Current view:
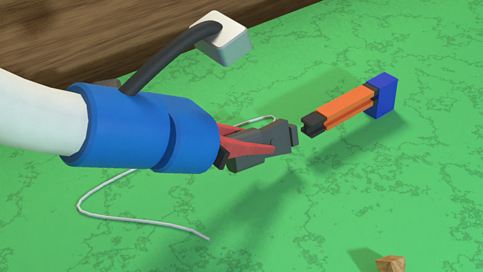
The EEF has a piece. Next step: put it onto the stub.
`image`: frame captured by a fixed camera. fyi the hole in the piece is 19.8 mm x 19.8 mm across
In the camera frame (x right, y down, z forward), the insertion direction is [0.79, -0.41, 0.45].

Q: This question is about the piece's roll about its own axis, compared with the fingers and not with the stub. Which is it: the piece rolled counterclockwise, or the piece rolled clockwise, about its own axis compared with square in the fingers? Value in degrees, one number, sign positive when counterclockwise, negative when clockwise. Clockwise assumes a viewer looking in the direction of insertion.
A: +20
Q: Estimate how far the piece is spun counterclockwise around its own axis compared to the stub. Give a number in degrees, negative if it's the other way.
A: +20
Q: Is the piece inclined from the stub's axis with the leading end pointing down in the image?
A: Yes
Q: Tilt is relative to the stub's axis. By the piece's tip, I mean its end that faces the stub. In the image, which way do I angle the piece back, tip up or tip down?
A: Tip up
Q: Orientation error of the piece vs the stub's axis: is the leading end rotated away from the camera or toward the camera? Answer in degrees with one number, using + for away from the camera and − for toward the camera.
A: +3
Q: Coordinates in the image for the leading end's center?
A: (291, 133)
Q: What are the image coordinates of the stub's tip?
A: (305, 129)
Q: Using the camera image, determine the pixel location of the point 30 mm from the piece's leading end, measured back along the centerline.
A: (270, 140)
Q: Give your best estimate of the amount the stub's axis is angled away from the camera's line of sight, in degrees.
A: 57 deg
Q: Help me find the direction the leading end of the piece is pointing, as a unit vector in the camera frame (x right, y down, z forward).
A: [0.83, -0.27, 0.49]
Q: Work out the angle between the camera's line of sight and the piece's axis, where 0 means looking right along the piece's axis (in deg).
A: 56 deg
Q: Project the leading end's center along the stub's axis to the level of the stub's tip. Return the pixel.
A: (304, 126)
